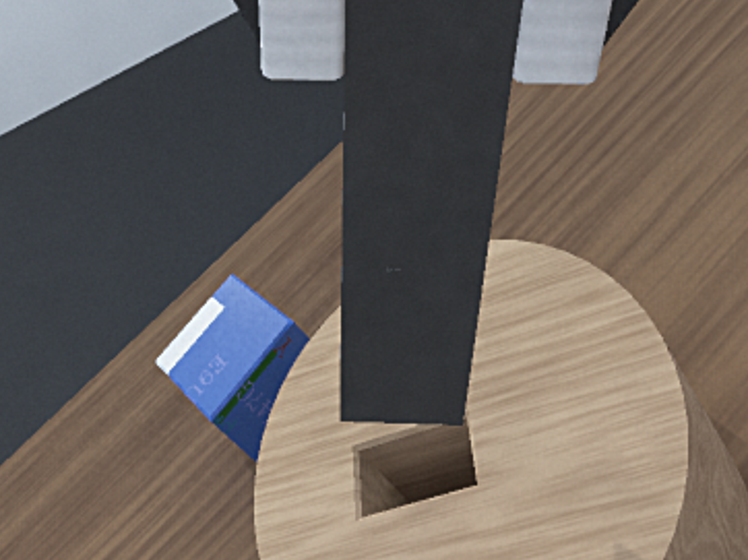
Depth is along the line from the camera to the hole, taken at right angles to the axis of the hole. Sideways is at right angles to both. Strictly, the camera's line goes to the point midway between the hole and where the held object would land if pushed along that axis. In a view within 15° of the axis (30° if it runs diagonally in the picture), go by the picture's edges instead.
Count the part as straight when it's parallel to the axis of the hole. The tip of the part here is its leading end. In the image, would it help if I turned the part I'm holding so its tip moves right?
Yes
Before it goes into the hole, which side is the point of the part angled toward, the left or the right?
It's angled toward the left.
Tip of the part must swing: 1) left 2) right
2
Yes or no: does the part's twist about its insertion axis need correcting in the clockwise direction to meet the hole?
No
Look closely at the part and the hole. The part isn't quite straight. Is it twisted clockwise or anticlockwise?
clockwise
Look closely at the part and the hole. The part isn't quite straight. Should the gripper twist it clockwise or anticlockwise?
anticlockwise
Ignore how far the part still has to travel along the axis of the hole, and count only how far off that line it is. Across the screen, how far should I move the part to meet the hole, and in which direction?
6 mm to the left
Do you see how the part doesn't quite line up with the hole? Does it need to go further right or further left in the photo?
It needs to go further left.
